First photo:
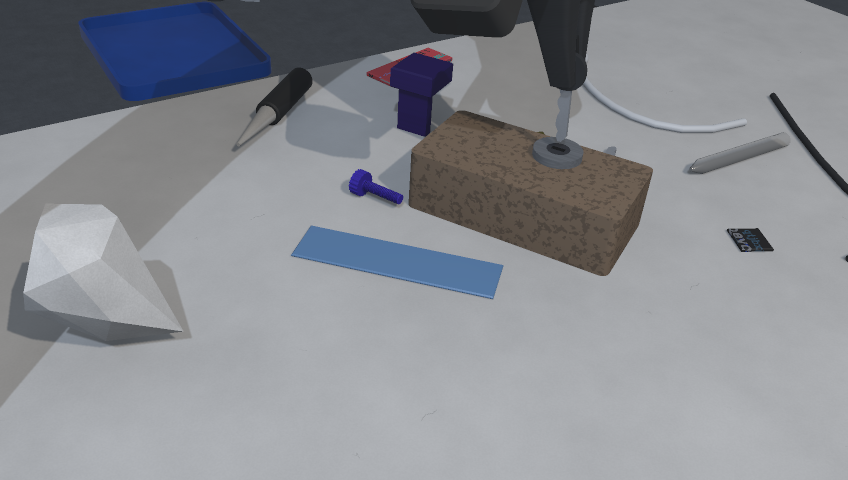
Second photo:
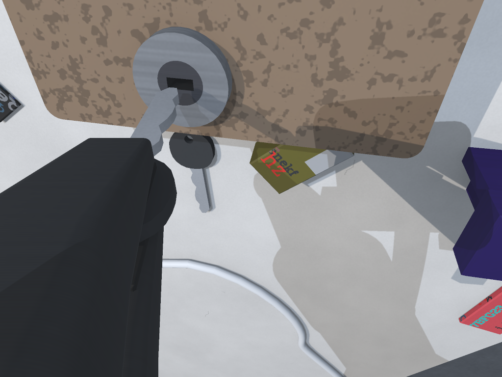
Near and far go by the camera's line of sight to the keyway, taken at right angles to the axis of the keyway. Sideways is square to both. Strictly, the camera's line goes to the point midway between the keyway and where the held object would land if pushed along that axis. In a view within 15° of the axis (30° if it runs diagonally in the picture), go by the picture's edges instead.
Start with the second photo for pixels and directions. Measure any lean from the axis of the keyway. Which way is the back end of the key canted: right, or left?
It's canted right.
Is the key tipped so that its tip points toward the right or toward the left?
Its tip points toward the left.
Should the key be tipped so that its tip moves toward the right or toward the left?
Its tip should move toward the right.
